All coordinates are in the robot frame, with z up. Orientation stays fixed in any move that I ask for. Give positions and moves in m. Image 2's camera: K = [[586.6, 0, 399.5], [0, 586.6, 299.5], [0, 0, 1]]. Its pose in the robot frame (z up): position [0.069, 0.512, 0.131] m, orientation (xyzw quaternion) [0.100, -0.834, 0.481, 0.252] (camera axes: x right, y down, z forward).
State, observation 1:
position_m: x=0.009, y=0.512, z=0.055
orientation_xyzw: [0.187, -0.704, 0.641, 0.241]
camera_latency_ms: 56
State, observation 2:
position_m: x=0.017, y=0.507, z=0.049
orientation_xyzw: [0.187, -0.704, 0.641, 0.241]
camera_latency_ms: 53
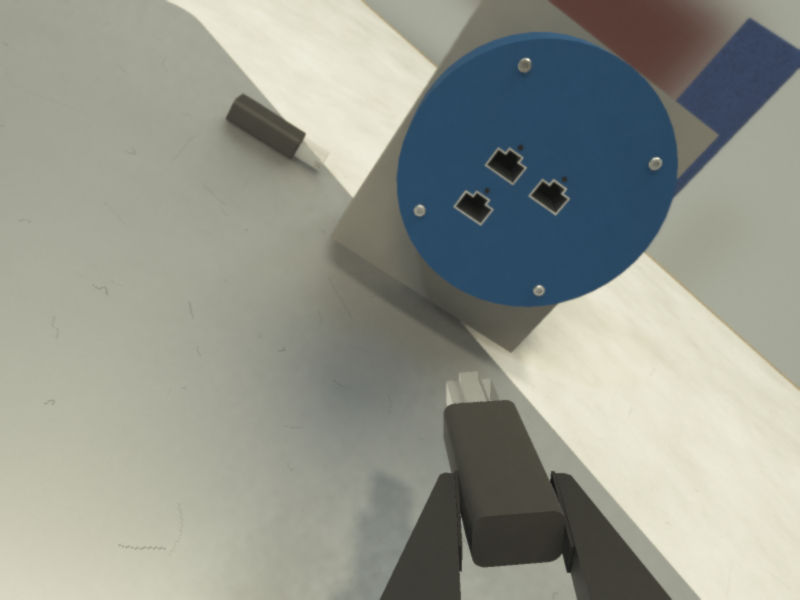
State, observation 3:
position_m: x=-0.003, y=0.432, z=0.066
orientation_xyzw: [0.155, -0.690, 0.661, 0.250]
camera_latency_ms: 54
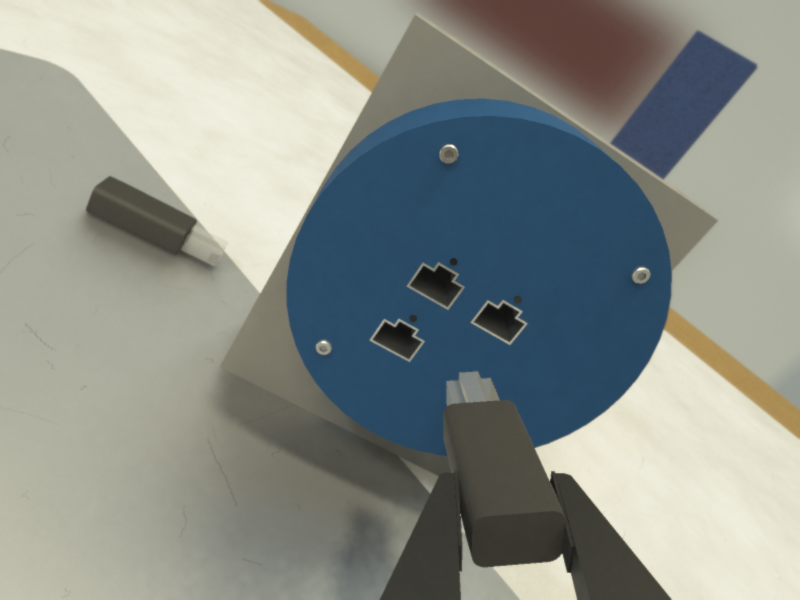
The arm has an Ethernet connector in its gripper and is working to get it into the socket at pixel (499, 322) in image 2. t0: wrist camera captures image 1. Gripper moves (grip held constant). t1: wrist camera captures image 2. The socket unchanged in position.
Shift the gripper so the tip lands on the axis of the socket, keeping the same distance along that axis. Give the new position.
x=-0.003, y=0.432, z=0.082

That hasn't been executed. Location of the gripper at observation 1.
x=0.009, y=0.512, z=0.055
